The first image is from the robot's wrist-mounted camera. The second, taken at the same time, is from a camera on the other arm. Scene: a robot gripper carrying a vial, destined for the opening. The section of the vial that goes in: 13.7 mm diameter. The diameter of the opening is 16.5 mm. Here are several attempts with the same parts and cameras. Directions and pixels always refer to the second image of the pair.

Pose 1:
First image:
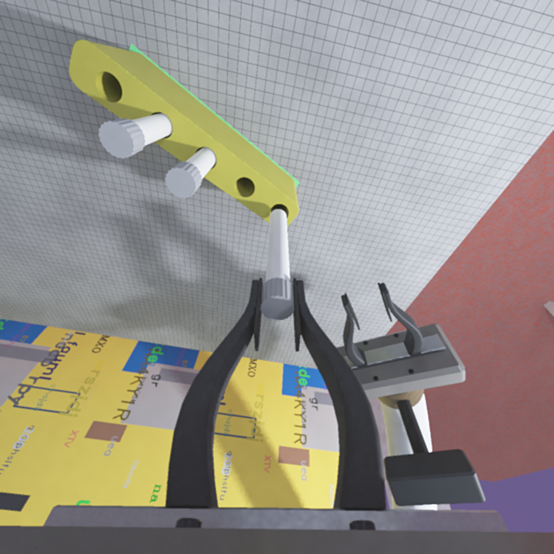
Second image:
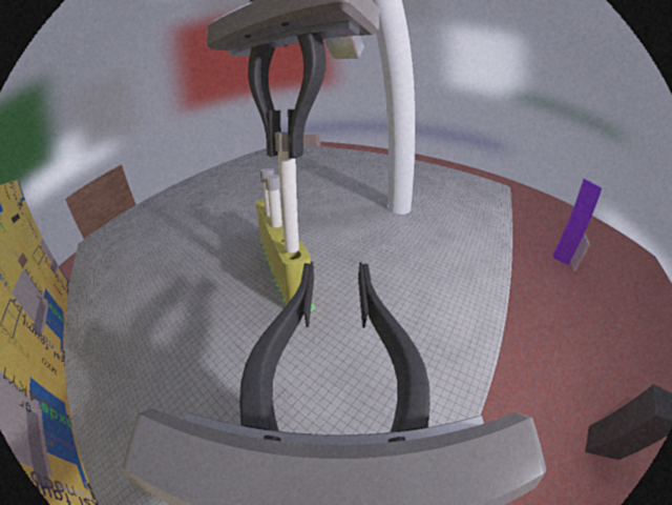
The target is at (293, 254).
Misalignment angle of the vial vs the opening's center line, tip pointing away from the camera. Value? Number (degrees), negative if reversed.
0
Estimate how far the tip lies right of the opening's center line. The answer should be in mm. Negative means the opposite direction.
-1
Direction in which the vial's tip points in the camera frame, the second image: [-0.04, 0.80, 0.60]
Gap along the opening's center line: 7 mm

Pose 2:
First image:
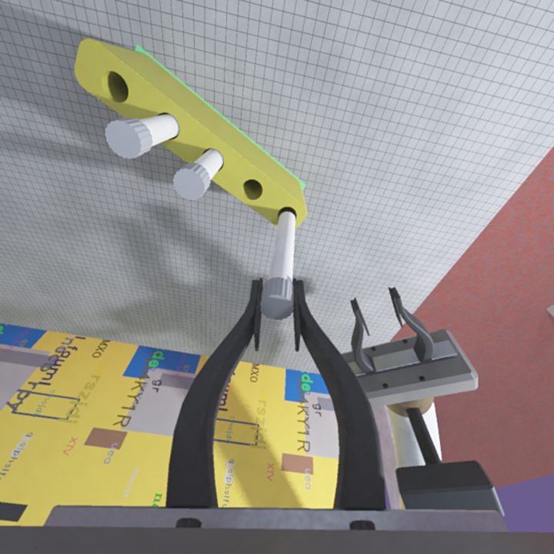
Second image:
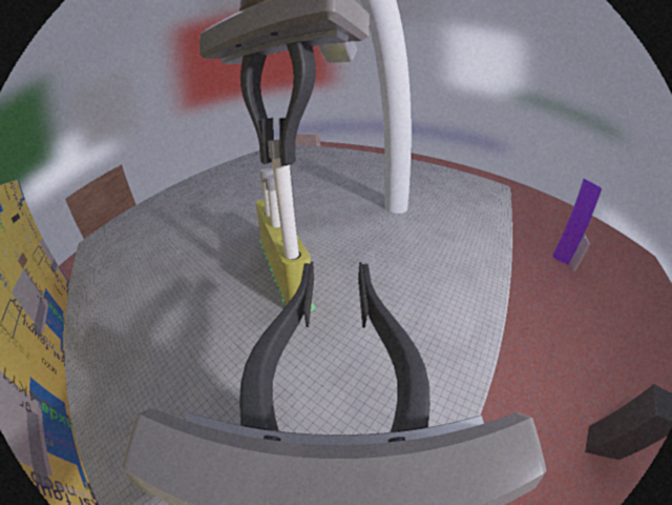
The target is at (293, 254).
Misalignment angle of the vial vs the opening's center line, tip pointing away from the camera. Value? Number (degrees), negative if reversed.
-3
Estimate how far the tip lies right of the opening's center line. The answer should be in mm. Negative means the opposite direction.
-2
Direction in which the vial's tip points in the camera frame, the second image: [0.02, 0.83, 0.56]
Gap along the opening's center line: 1 mm

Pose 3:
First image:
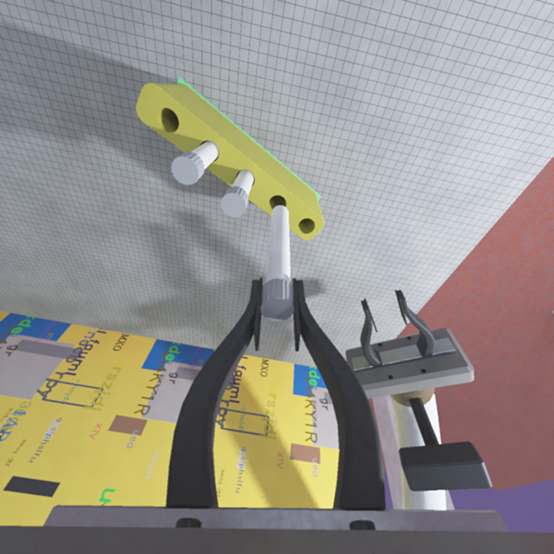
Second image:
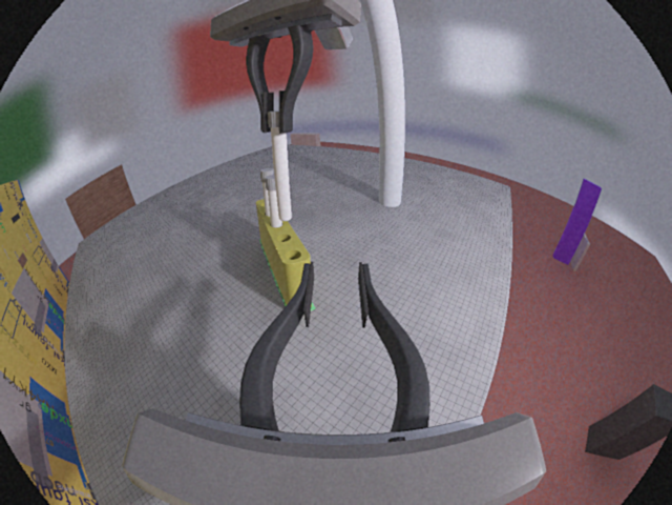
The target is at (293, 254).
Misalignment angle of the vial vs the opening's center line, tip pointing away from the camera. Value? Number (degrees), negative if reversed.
2
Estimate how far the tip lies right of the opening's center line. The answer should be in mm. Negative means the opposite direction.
-5
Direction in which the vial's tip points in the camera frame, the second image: [-0.02, 0.78, 0.63]
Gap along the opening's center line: 24 mm

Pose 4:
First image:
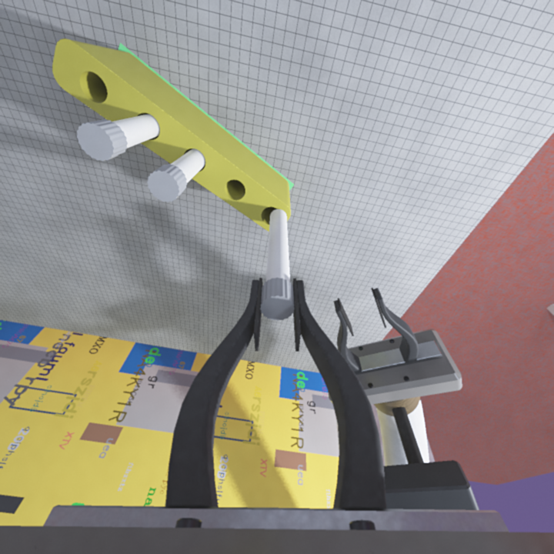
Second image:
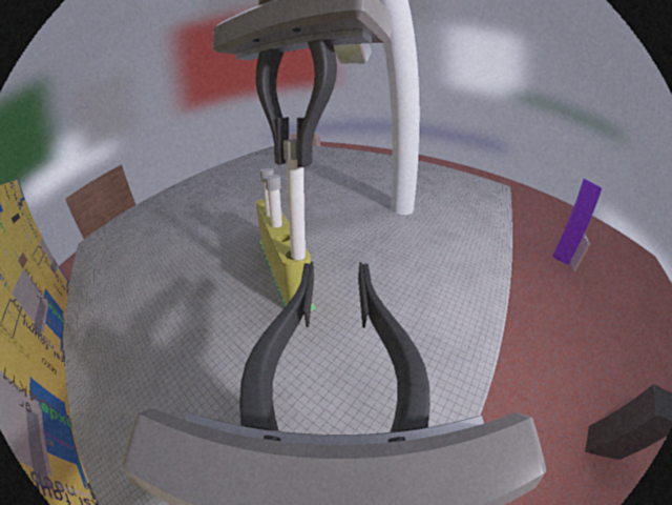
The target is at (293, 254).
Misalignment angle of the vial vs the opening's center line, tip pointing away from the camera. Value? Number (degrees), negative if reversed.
0
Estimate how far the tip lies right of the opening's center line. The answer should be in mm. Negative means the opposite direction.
5
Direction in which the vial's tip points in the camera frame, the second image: [-0.05, 0.80, 0.60]
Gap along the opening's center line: 0 mm

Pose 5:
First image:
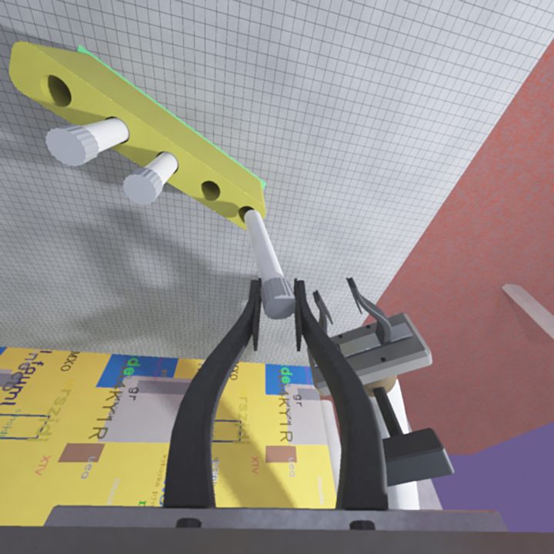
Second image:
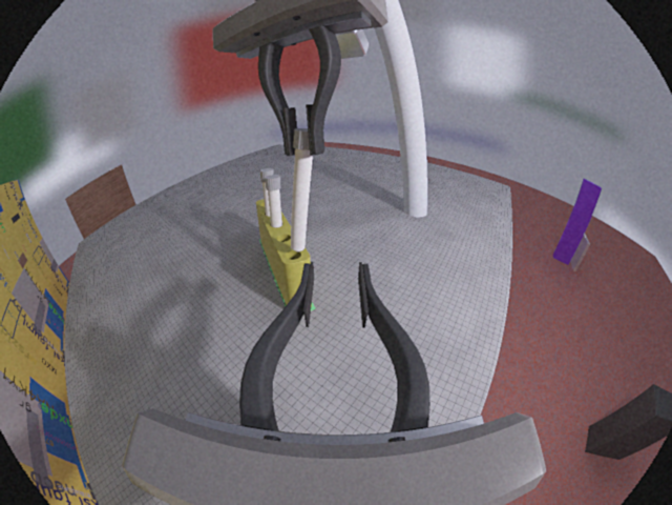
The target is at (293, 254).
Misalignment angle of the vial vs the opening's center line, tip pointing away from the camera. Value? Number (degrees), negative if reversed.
4
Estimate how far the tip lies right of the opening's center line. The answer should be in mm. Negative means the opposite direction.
5
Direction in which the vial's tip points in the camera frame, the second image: [-0.13, 0.77, 0.63]
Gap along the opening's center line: 9 mm

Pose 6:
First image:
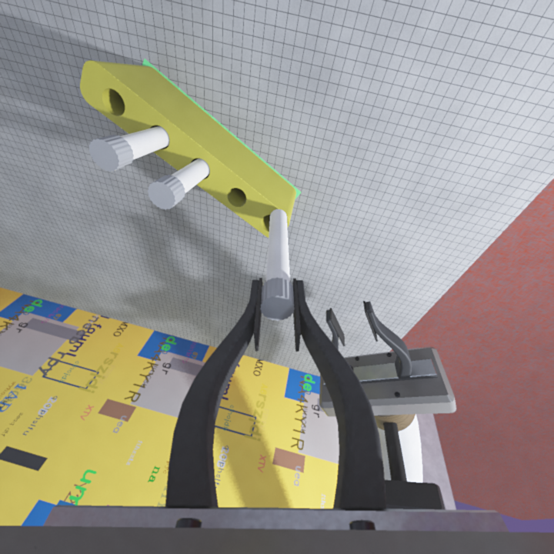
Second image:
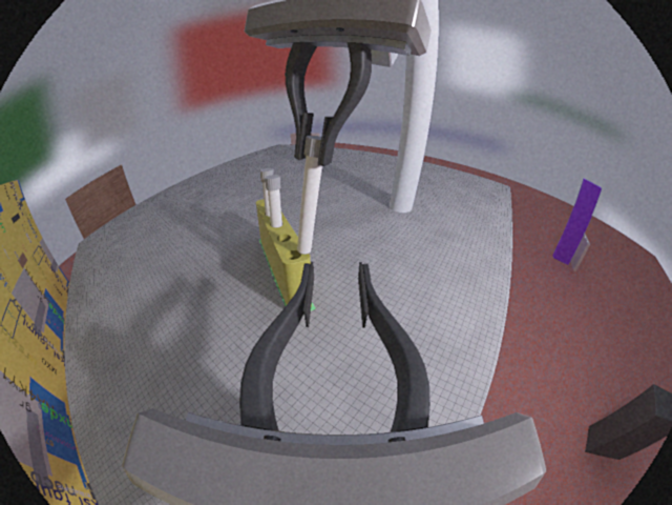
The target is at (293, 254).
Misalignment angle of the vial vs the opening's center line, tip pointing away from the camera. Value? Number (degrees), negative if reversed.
4
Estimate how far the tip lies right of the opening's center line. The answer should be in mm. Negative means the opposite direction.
11
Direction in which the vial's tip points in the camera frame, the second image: [-0.16, 0.76, 0.63]
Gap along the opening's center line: 3 mm
